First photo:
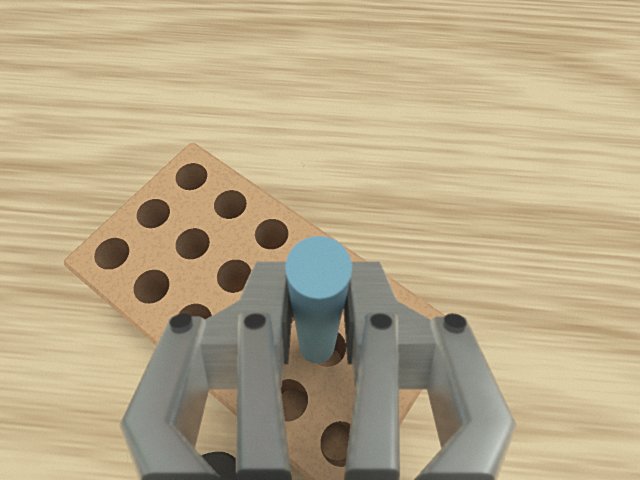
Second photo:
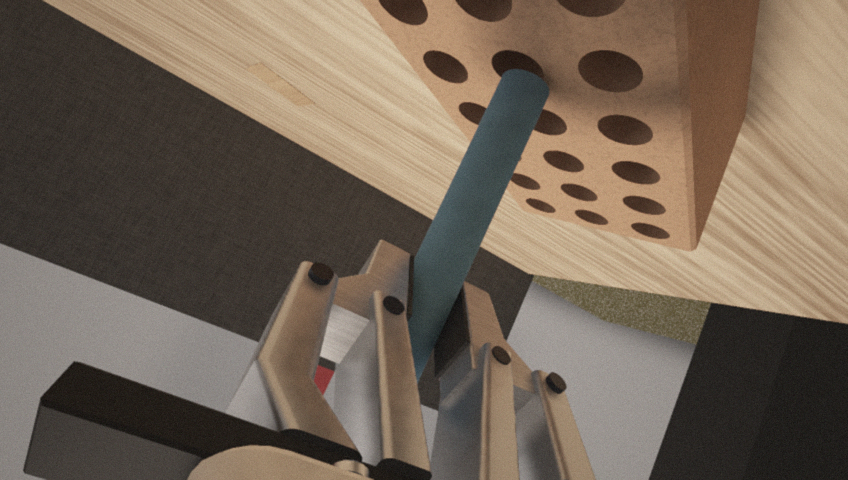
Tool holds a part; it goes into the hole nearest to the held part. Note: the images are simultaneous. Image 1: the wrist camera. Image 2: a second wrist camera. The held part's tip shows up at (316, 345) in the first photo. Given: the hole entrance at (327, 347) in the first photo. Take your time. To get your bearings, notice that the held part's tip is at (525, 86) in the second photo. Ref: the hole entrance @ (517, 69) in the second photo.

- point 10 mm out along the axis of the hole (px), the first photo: (327, 342)
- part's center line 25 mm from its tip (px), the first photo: (317, 331)
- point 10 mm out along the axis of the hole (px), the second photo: (502, 101)
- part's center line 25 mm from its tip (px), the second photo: (487, 166)
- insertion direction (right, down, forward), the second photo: [0.42, -0.90, 0.15]
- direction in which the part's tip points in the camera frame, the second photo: [0.43, -0.89, 0.15]
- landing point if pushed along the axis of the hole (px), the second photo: (528, 78)
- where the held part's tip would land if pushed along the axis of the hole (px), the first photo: (316, 346)
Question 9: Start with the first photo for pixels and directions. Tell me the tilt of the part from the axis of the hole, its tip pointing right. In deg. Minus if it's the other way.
0
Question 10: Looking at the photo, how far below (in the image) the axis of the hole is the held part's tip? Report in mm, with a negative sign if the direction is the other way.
-0.2
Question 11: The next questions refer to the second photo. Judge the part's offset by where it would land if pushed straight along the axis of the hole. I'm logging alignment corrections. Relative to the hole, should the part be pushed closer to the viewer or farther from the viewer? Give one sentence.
It should be pushed closer to the viewer.
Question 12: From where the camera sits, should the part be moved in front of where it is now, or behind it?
in front
